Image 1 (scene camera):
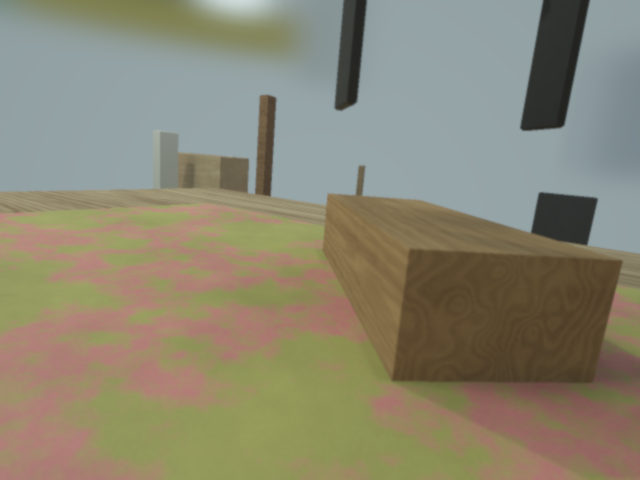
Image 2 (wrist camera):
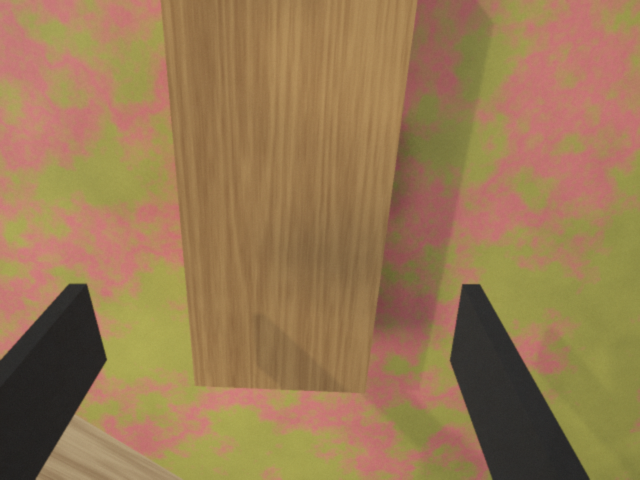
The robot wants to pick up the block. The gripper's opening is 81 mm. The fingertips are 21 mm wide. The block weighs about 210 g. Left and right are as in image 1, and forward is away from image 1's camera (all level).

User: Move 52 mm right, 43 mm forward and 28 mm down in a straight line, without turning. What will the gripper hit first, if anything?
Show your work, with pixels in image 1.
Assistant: Path of the gripper's tip: (447, 119) to (510, 192)
Height above the table: 78 mm to 50 mm
Nothing is in the way.
Answer: Nothing
